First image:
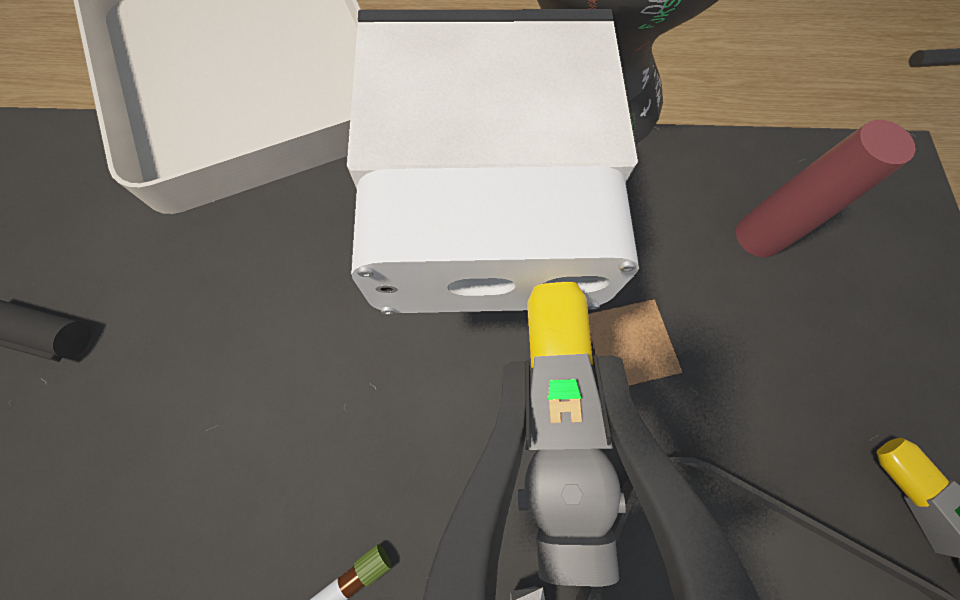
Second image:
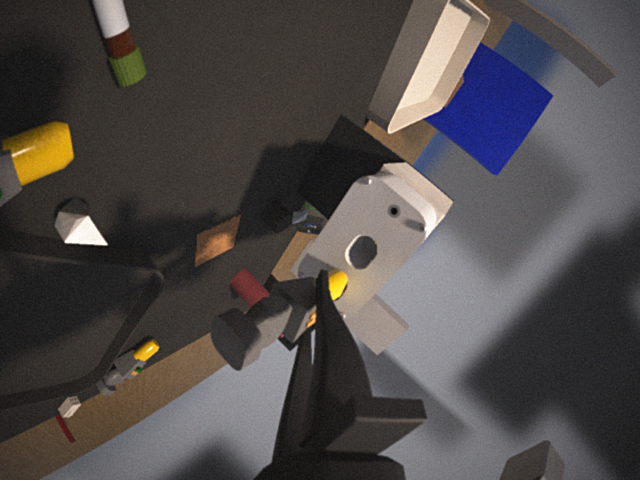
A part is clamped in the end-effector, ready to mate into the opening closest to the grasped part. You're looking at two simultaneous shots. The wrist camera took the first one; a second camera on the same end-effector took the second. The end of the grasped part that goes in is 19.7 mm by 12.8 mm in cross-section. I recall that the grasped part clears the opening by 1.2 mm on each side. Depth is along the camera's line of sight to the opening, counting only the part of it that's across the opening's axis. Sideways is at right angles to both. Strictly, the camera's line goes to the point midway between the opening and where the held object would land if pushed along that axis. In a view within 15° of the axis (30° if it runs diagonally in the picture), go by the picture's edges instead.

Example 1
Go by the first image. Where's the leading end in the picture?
(555, 286)
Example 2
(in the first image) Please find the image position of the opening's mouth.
(575, 285)
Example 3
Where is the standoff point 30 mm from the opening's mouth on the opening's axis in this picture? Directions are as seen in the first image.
(584, 373)
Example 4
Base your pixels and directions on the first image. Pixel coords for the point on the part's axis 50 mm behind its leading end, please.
(567, 440)
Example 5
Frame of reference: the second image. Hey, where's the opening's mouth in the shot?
(333, 286)
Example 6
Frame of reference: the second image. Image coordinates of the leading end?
(339, 281)
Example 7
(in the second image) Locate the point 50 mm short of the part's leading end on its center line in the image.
(285, 312)
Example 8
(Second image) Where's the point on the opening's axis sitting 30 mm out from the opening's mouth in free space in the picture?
(307, 307)
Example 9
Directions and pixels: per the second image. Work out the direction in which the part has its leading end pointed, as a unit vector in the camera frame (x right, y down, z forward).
[0.60, -0.20, 0.78]
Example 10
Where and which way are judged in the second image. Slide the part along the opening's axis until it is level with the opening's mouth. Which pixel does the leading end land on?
(339, 280)
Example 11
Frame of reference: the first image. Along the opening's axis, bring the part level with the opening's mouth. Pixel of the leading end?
(555, 284)
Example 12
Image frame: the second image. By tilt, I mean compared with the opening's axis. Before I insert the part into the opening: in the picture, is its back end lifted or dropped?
Lifted
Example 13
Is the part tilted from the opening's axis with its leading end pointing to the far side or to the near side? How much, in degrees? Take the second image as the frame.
Near side, 1 degree
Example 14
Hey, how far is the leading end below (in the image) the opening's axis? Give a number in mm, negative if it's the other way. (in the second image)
0
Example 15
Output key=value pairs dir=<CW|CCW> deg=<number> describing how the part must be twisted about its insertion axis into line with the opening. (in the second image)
dir=CW deg=12
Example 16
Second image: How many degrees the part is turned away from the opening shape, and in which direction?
12° counterclockwise
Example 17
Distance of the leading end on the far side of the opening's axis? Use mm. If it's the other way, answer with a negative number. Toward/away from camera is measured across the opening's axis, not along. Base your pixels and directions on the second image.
-7
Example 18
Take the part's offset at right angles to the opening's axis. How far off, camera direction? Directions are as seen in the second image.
7 mm too close to the camera.
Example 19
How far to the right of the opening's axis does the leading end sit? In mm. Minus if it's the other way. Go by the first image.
-7
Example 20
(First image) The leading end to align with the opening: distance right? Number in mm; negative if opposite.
7
